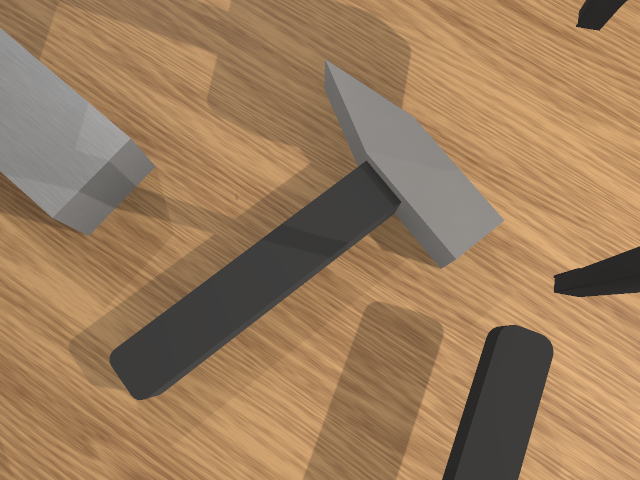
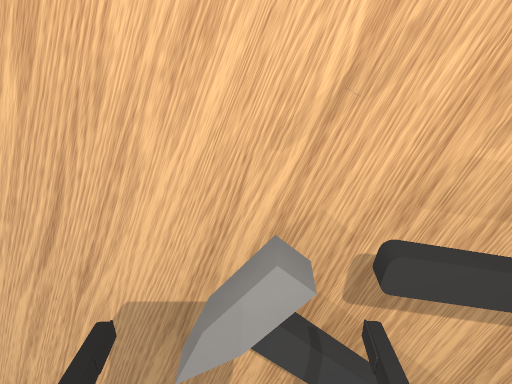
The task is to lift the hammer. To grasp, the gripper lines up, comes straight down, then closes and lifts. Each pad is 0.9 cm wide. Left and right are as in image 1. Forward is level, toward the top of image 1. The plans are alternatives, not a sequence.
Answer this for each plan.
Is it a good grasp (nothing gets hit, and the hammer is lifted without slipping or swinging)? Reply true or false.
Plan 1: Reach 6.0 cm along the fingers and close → false
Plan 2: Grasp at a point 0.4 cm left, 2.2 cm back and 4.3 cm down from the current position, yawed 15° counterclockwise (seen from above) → false
